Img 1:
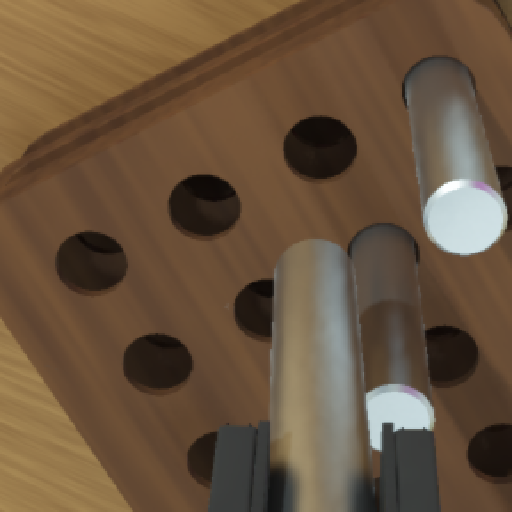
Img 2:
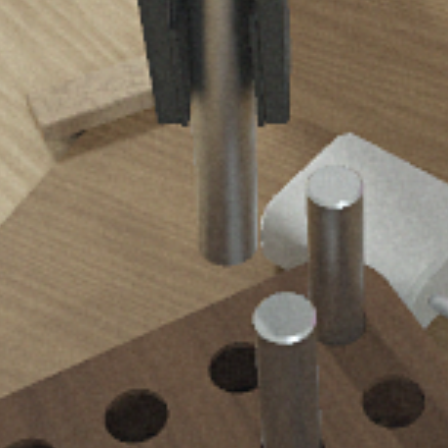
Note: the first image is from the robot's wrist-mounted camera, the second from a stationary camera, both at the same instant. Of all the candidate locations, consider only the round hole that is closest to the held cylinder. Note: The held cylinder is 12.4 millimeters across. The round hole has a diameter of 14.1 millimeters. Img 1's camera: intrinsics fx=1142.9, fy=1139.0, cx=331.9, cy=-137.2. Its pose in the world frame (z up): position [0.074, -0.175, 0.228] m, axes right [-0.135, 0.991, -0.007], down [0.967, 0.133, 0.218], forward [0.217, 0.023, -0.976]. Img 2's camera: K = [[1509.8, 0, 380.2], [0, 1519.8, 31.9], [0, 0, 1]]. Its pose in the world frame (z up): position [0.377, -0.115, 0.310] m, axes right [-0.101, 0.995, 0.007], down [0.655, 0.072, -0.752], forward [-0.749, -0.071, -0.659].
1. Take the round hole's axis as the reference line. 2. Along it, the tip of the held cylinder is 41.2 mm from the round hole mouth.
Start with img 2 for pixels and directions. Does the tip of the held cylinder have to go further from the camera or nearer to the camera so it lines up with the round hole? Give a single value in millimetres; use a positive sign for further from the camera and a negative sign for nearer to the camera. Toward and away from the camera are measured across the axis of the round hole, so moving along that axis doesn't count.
-0.1
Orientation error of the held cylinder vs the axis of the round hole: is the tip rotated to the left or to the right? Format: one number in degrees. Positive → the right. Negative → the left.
-2
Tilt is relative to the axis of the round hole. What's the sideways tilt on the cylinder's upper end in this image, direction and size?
Right, 2°
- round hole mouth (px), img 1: (320, 150)
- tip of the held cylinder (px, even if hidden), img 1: (314, 273)
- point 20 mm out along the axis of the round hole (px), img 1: (318, 203)
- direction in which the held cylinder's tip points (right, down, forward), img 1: [-0.03, -0.20, 0.98]
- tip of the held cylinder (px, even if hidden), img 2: (227, 245)
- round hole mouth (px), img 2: (239, 367)
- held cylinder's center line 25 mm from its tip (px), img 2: (225, 159)
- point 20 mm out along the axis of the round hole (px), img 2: (234, 310)
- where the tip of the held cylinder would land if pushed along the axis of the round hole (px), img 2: (238, 366)
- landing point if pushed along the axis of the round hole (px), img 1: (319, 149)
